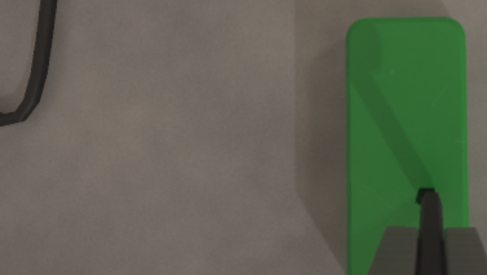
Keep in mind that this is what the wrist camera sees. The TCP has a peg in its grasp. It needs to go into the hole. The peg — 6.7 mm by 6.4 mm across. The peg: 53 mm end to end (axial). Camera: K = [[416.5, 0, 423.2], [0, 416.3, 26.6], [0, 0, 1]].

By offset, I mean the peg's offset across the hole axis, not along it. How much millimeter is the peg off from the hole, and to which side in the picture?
1 mm to the right

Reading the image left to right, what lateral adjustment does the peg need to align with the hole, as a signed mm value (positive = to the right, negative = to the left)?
-1 mm
